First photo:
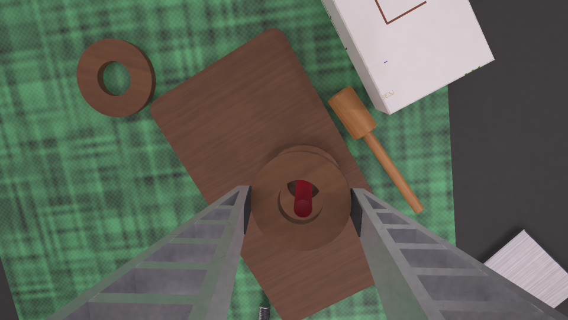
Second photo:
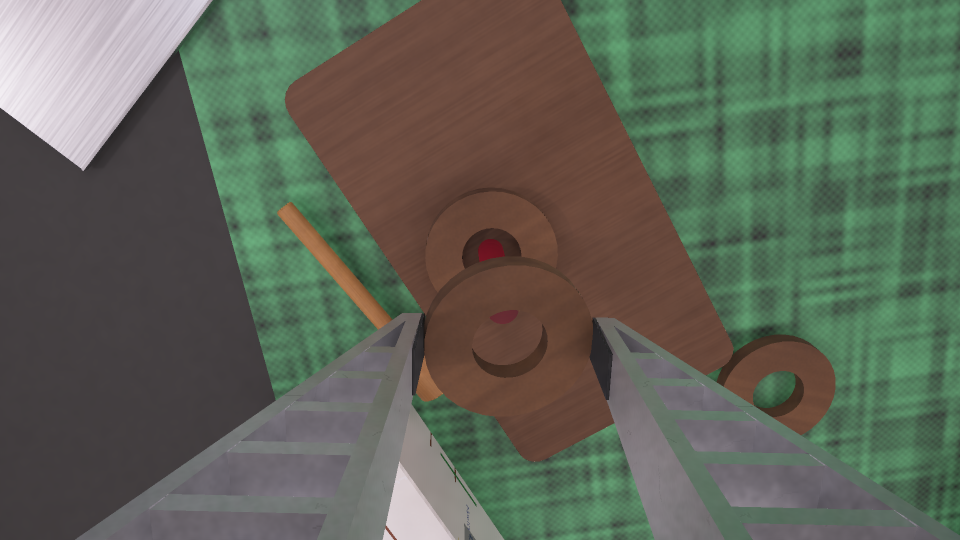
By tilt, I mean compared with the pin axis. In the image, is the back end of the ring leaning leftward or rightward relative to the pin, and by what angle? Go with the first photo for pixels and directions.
Leftward, 4.8°
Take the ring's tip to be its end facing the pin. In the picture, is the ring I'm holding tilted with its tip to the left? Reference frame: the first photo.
No
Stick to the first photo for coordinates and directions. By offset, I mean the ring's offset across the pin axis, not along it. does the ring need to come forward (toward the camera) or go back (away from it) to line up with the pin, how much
back, 5 mm
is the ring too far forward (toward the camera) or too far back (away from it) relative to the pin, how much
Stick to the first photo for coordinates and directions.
too far forward, 5 mm
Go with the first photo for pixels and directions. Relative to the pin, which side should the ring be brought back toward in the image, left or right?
Right
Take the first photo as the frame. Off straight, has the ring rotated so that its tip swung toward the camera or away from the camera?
Away from the camera
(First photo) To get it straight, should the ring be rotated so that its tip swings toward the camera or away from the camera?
Toward the camera
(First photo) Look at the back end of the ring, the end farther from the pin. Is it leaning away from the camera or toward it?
Toward it
